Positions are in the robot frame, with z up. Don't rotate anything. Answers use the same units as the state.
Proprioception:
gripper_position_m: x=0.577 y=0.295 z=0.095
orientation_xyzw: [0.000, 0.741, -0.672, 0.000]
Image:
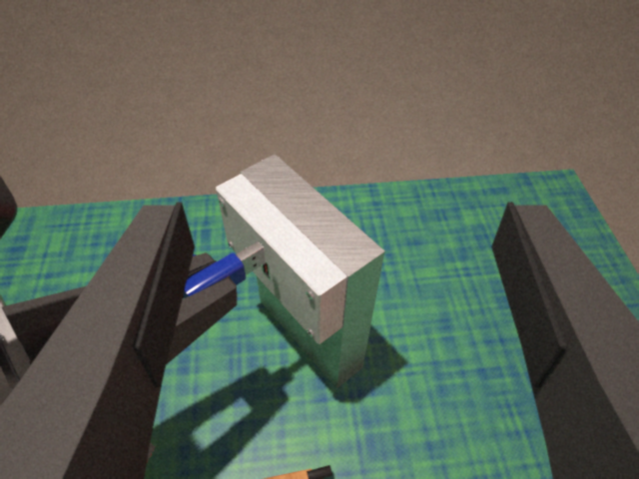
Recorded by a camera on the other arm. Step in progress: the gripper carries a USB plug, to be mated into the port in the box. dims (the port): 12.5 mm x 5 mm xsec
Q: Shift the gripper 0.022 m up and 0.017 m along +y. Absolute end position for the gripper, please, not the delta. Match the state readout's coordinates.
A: x=0.577 y=0.312 z=0.117
